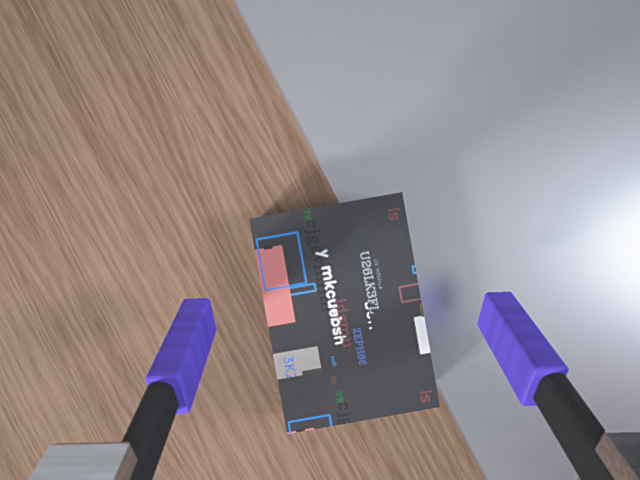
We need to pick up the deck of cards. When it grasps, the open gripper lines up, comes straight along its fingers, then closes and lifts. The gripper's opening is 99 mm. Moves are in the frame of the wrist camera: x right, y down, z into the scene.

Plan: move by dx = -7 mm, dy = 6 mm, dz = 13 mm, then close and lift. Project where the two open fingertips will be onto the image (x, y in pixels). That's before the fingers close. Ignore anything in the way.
[207, 323] and [450, 318]

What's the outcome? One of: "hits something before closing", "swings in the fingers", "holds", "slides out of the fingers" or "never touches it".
holds

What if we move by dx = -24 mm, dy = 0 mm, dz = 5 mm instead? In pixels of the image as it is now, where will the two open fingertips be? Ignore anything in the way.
[155, 312] and [412, 306]

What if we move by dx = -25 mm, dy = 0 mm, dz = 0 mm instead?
[147, 316] and [414, 310]
